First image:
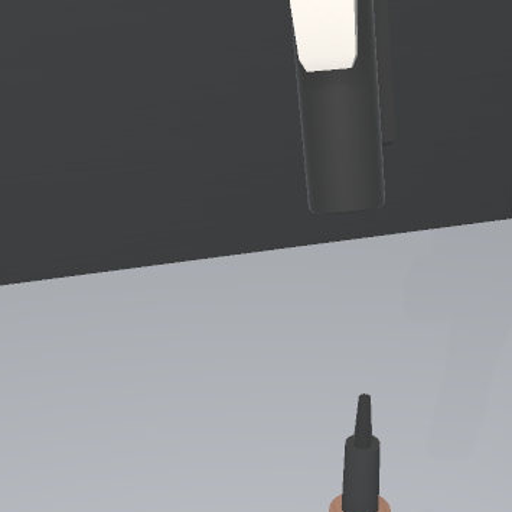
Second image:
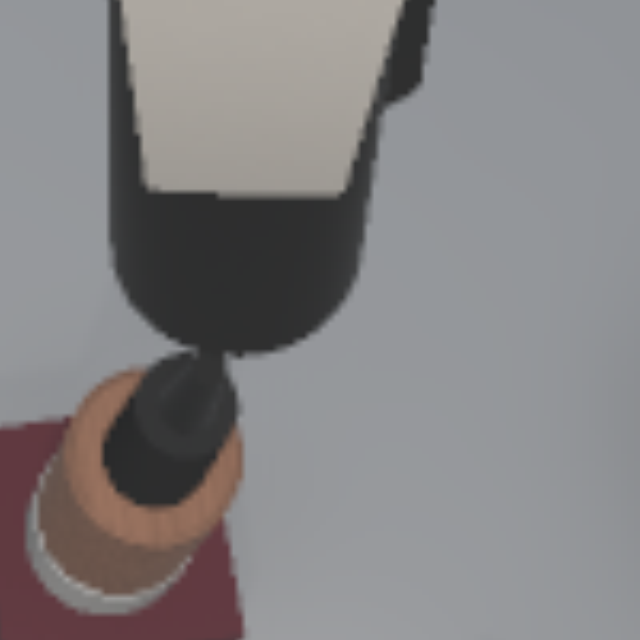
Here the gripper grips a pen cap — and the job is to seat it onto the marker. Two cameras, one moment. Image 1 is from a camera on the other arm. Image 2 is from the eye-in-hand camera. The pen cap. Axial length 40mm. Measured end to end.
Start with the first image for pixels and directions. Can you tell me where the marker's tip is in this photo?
(364, 397)
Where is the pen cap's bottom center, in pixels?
(347, 207)
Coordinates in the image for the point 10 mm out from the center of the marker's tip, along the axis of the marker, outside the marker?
(366, 346)
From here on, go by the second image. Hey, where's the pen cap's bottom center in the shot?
(236, 244)
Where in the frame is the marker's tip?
(210, 367)
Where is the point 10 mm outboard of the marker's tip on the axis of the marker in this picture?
(236, 325)
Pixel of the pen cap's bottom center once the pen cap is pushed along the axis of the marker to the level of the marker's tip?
(143, 408)
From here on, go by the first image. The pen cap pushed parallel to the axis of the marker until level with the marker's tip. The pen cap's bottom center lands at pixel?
(342, 403)
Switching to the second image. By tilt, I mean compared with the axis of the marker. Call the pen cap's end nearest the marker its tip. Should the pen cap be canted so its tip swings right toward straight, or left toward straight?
Left
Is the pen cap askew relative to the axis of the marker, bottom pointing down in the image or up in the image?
Down
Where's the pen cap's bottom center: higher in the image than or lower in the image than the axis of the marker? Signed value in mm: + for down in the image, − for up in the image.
2
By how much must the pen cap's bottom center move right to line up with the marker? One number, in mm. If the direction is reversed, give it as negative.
4
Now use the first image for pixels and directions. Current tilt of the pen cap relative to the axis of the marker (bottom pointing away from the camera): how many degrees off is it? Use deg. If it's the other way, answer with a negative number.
-13
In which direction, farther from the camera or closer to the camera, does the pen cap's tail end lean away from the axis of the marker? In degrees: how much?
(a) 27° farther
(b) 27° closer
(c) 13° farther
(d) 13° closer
c
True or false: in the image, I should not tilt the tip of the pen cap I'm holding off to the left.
False
